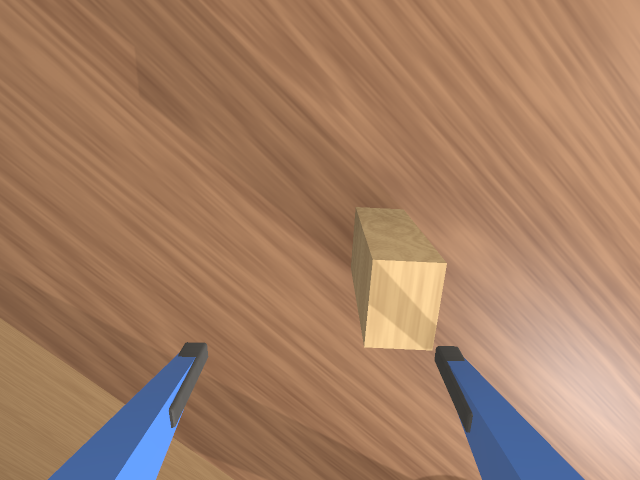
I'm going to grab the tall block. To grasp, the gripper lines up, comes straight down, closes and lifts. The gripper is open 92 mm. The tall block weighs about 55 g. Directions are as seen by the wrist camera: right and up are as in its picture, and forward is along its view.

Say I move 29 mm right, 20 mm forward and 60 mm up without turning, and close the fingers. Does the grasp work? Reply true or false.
false

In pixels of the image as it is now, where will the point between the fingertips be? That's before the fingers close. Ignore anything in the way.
(384, 207)

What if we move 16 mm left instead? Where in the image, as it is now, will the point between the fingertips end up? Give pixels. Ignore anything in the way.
(282, 351)

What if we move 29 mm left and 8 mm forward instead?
(253, 346)

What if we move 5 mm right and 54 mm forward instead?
(329, 322)

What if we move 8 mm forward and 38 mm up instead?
(321, 257)

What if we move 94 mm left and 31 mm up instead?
(89, 274)

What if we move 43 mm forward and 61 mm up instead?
(320, 209)

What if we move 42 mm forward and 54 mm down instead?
(320, 431)

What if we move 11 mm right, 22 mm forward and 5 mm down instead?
(345, 349)
